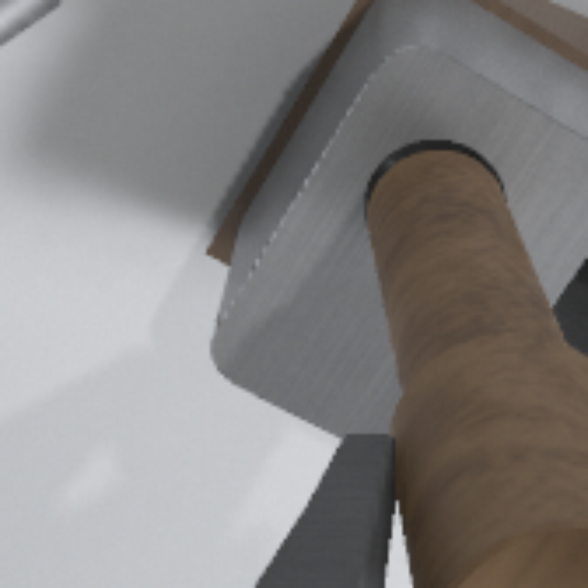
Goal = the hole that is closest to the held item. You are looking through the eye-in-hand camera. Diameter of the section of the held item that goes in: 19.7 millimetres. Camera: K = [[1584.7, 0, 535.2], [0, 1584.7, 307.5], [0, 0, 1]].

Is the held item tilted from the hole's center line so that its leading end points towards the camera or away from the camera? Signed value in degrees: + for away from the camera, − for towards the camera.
-2
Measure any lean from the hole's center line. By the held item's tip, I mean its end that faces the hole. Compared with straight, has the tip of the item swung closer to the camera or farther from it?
closer
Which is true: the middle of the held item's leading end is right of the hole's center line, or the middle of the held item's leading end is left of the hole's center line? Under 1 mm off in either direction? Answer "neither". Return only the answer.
neither
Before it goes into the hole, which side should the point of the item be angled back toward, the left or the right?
It should be angled back toward the right.
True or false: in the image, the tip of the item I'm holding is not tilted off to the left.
False
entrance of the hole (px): (435,207)
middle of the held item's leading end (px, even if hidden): (436,213)
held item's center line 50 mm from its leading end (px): (486,377)
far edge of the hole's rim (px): (439,273)
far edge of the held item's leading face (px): (439,270)
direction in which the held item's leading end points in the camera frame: [-0.17, -0.43, 0.89]
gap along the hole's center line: 2.2 mm
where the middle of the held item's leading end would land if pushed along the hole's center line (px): (435,207)
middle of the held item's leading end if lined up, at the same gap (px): (435,213)
